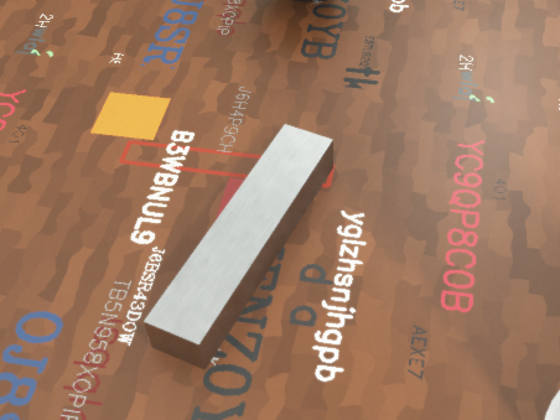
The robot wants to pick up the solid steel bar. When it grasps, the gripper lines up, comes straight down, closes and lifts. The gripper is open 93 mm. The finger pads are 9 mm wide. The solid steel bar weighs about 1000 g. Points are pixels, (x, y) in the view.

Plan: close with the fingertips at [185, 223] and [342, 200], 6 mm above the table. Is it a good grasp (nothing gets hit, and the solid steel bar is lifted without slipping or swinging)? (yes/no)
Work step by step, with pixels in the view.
Way in: clear.
The fingers overlap it by 19 mm from their tips.
Width at the pads: 45 mm
Once gripped, the pads press on it about 35° from head-on.
Weight: about 1000 g
Center of mass: [248, 236], 26 mm horizontally from the middle of where it's gripped
That's more twist than the pads can resist.
Answer: no
